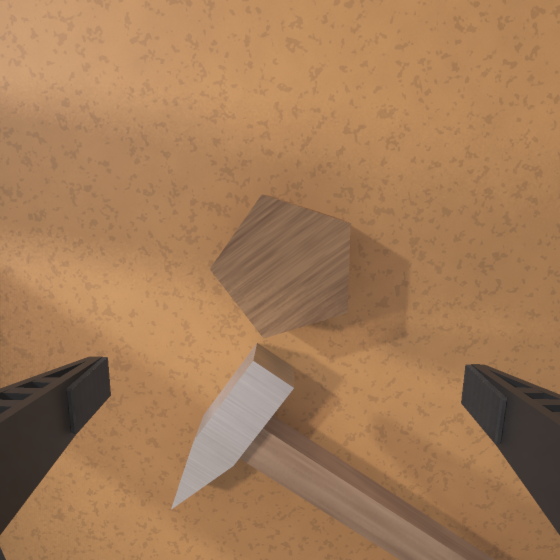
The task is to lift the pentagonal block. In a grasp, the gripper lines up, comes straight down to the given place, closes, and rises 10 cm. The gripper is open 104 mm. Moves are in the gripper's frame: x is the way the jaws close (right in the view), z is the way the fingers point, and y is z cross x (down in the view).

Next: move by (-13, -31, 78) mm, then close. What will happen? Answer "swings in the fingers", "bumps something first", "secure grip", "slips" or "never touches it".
secure grip

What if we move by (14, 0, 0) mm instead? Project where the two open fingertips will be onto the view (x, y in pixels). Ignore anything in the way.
(155, 377) and (509, 384)

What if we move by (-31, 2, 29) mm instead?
(61, 343) and (342, 349)

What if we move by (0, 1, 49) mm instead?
(161, 327) and (411, 332)

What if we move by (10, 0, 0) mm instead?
(143, 376) and (496, 384)

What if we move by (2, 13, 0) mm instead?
(118, 416) and (463, 424)
